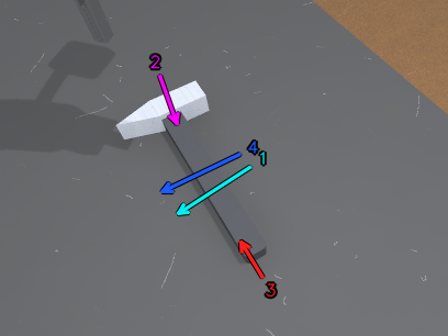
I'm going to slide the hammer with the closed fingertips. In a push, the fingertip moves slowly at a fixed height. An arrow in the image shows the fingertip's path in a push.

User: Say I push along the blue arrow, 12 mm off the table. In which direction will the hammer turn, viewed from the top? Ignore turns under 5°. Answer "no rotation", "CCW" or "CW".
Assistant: CW
